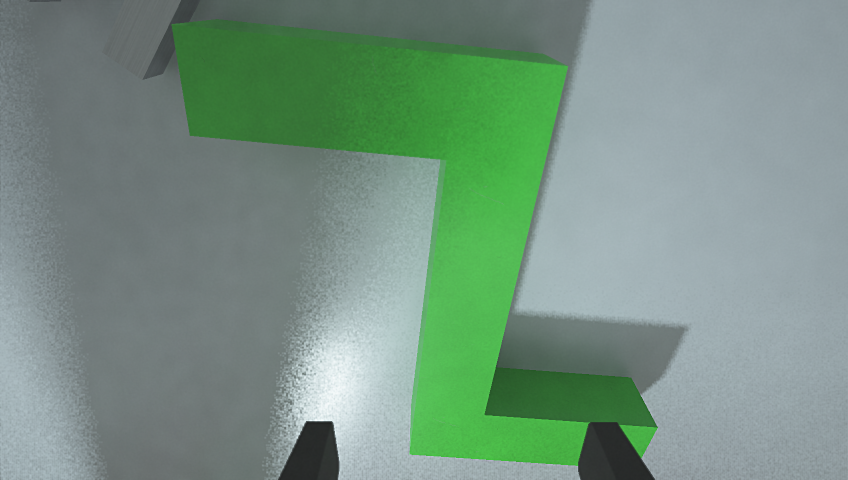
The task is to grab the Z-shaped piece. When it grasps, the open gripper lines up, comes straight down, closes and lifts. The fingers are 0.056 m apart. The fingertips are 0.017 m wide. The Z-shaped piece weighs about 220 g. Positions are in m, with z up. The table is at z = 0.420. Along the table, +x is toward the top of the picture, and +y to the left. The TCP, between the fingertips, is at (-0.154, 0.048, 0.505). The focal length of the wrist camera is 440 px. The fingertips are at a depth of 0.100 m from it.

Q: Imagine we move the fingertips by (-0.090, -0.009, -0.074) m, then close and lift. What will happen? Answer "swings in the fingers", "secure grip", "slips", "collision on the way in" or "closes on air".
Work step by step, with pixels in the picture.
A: Open fingertips: (400, 427) and (519, 427)
Their height above the table: 0.012 m
Way in: a finger hits the Z-shaped piece at (537, 447).
Answer: collision on the way in

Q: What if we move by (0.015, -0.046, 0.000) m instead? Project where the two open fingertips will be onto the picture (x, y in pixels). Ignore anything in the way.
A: (545, 397) and (813, 398)
